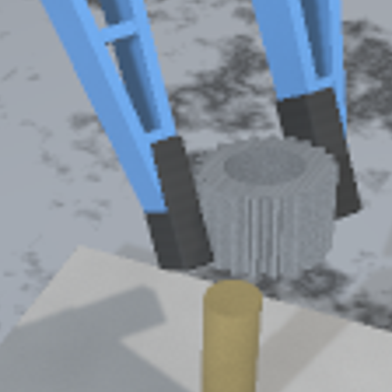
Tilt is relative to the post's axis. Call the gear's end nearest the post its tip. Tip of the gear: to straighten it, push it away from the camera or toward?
Away
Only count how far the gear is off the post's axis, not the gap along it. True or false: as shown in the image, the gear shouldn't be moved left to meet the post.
False
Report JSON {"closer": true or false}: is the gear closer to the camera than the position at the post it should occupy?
{"closer": true}
